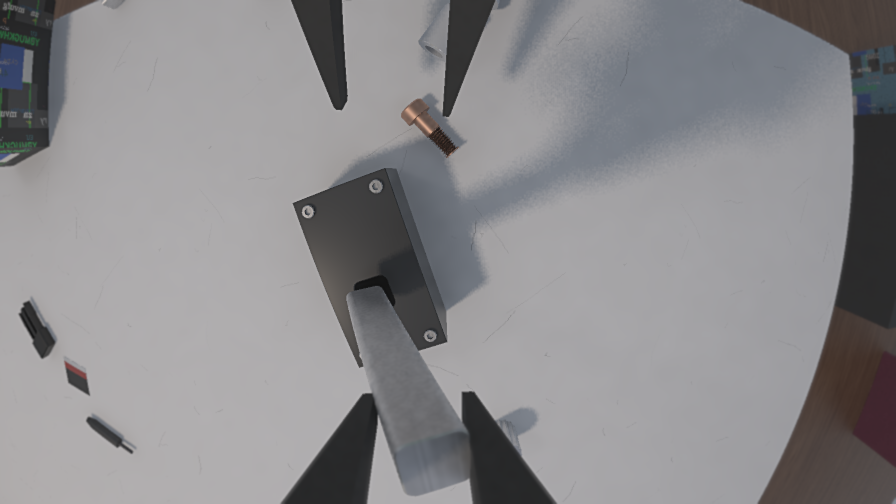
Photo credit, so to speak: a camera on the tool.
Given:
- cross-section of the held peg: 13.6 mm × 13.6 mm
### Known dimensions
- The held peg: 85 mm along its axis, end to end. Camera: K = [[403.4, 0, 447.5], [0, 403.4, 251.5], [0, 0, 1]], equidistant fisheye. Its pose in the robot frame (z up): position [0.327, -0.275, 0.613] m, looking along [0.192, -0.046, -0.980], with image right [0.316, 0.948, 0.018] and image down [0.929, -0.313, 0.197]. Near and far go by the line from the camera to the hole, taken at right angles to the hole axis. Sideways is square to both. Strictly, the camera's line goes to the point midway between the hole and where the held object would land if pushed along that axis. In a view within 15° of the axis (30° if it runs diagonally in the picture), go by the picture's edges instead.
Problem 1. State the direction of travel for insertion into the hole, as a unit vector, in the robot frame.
[0.00, 0.00, -1.00]

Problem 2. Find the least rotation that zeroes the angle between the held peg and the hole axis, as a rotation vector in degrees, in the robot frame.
[16, -7, 0]

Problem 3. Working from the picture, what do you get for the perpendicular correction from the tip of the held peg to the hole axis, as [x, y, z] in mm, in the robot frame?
[0.7, 0.1, 0.0]

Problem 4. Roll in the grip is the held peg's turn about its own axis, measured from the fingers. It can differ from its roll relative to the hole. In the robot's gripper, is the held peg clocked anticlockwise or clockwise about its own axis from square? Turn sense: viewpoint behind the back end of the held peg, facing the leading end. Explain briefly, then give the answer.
Across its leading end, its midline runs from [348, 310] to [385, 301]
Square in the fingers, that would run from [348, 307] to [385, 304]
So it's rolled about 7° anticlockwise
Final answer: anticlockwise

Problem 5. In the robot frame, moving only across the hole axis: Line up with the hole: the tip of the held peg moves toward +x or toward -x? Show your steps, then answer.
Move to the right ≈ 0.6 mm, along [0.74, 0.67, 0.00]
Move away from the viewer ≈ 0.4 mm, along [0.67, -0.74, 0.00]
x: 0.6 × 0.74 + 0.4 × 0.67 = 0.7 mm
Final answer: +x

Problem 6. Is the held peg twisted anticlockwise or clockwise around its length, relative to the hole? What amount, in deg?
clockwise, 10 degrees

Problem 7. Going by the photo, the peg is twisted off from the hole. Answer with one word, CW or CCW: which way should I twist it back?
CCW

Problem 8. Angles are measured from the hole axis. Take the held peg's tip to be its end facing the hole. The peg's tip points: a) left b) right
a

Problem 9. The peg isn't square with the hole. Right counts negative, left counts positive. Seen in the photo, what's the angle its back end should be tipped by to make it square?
16°
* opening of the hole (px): [374, 295]
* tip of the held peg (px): [367, 306]
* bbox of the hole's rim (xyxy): [352, 273, 397, 316]
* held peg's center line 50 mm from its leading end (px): [394, 373]
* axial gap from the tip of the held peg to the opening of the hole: 14.8 mm
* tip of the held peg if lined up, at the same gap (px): [368, 307]
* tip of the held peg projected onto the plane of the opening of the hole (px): [373, 293]
